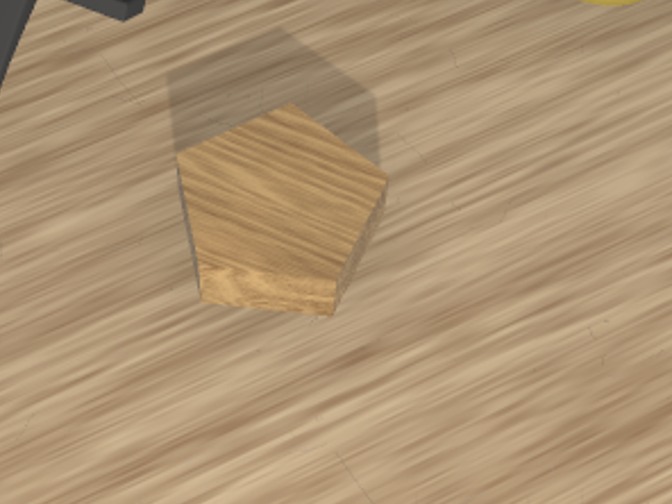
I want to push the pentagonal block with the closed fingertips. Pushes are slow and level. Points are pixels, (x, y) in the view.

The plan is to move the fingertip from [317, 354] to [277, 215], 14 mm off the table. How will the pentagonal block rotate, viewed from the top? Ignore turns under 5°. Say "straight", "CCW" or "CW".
straight
